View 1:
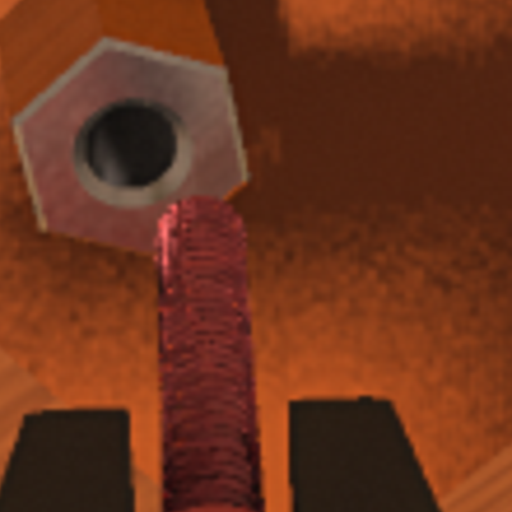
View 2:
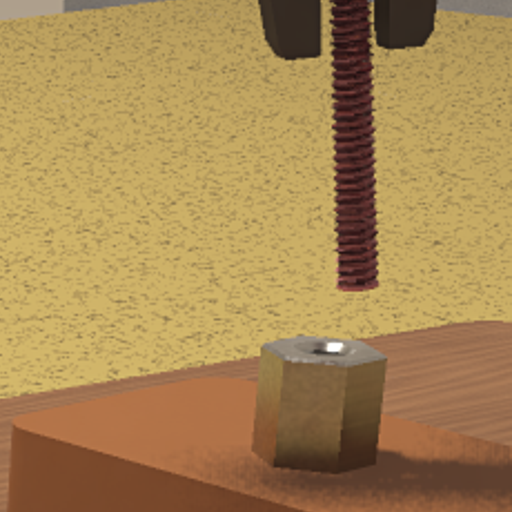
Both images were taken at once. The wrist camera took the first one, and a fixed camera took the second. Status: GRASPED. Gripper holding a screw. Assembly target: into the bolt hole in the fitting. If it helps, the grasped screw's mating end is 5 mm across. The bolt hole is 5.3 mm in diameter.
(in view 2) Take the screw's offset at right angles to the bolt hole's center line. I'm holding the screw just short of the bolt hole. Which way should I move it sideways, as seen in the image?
Left.
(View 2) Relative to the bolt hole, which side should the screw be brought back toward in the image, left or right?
Left
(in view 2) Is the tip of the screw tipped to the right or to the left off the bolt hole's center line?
right
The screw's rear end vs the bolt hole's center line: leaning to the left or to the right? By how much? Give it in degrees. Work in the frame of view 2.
7° left
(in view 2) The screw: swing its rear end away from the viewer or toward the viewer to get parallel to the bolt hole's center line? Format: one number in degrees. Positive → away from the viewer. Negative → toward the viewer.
-1
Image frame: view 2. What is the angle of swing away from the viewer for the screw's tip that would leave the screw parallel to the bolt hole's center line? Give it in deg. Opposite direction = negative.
+1
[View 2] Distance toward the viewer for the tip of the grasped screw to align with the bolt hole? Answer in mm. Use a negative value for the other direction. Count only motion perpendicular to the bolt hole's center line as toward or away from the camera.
-0.7
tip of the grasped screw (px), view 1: (200, 233)
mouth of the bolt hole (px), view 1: (133, 153)
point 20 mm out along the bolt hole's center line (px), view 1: (180, 331)
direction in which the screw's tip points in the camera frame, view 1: [-0.05, -0.58, 0.81]
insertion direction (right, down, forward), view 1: [-0.17, -0.60, 0.78]
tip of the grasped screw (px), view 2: (357, 287)
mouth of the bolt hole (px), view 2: (324, 348)
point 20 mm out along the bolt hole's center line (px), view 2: (341, 174)
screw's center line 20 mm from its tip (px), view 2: (353, 109)
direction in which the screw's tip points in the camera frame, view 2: [0.10, 0.94, 0.32]
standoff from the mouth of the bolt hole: 7.4 mm
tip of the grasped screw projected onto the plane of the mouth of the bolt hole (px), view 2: (351, 351)
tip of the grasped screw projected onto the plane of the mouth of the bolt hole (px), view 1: (182, 171)
